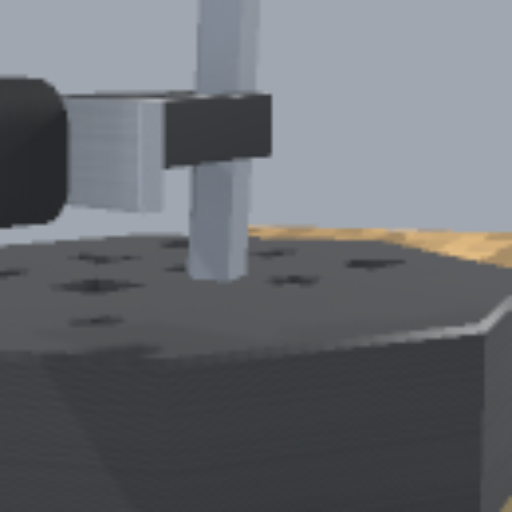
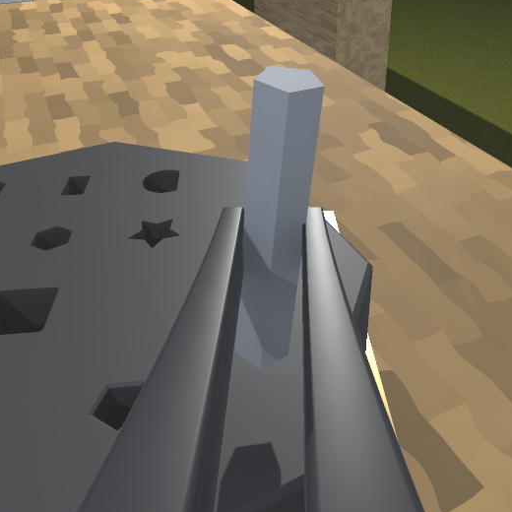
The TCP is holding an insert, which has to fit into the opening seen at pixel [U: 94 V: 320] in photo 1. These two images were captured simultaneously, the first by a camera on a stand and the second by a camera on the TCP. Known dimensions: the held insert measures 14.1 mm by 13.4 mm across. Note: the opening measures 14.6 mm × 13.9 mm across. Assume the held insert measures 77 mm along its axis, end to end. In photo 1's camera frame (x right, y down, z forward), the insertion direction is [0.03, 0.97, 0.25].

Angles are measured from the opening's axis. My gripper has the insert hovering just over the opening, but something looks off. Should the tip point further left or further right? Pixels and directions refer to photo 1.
Further right.

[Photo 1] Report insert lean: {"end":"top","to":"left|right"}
{"end":"top","to":"right"}

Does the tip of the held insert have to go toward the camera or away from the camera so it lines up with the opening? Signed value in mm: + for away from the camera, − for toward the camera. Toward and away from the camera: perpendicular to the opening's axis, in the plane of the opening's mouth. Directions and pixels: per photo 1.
25.2

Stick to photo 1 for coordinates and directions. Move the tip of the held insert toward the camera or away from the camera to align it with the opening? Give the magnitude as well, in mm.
25.2 mm away

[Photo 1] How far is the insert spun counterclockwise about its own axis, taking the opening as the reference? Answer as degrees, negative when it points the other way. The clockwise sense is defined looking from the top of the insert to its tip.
-5.8

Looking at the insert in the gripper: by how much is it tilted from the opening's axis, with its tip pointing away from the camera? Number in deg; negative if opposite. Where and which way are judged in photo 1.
5.0

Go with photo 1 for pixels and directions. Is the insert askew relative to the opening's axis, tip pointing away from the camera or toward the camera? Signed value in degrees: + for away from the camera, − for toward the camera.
5.0

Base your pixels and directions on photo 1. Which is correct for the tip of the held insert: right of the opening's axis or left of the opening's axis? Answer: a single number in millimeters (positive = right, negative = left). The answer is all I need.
29.4
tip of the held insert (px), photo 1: x=214, y=274
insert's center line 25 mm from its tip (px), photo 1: x=219, y=168
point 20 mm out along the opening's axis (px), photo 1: x=92, y=241
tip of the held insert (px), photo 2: x=261, y=346
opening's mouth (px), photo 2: x=121, y=403
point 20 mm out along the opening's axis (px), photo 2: x=109, y=350
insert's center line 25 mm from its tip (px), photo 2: x=269, y=275
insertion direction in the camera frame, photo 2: [0.00, 0.88, 0.48]
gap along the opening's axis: 15.0 mm
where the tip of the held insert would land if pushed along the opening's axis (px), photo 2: x=263, y=385
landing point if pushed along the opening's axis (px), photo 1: x=215, y=336

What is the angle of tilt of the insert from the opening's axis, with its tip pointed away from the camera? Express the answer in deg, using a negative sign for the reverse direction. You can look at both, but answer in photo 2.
2.4

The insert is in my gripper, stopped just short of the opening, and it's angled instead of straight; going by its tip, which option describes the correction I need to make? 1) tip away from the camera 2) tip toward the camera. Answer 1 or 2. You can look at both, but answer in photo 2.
2
